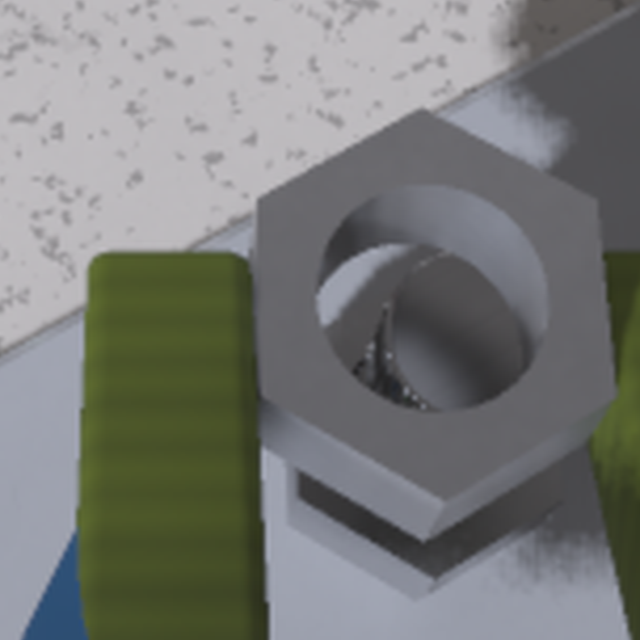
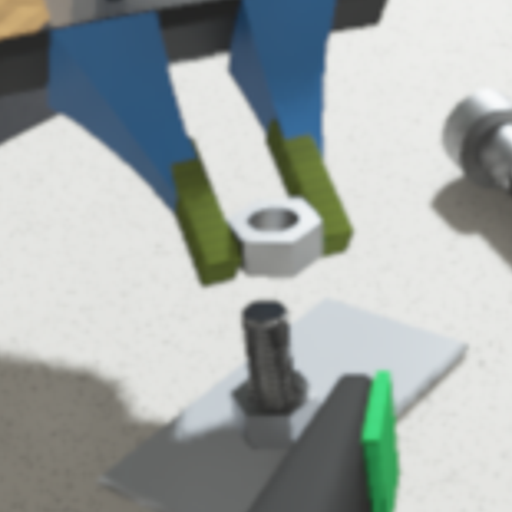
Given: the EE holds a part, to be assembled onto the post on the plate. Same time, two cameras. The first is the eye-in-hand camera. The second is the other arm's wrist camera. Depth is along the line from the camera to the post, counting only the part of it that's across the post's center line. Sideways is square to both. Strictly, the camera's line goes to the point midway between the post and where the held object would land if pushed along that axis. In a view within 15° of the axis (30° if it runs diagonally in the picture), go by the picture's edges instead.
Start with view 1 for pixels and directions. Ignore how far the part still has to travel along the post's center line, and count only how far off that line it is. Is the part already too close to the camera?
Yes

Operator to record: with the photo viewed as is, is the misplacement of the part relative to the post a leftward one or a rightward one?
Leftward

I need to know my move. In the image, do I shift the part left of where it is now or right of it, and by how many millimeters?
Right of it, 2.4 mm
